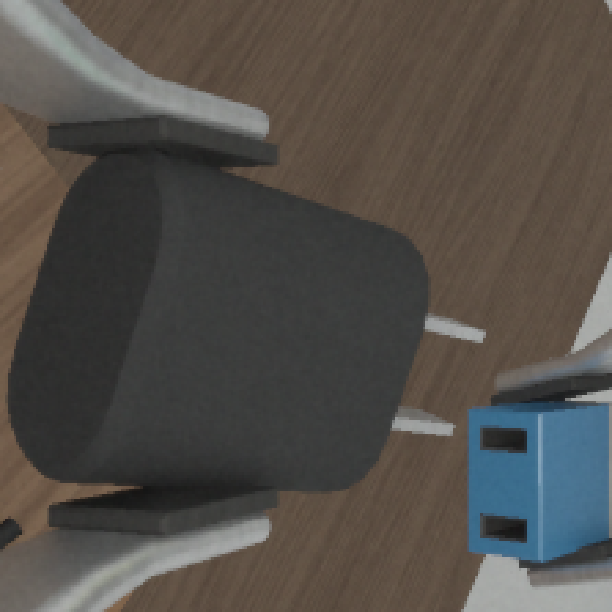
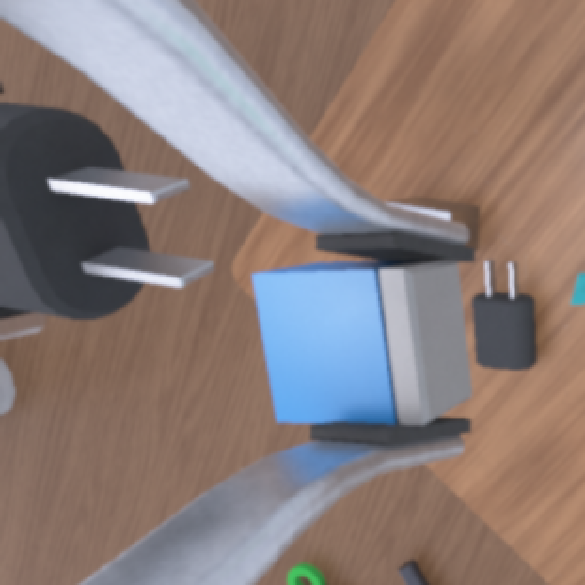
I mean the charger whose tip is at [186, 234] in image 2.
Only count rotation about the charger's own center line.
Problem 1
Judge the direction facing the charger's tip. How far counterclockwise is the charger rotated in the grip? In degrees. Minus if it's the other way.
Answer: 16
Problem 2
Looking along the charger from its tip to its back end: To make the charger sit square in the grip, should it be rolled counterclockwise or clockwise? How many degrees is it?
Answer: 16° clockwise
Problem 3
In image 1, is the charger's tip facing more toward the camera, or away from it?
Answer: Away
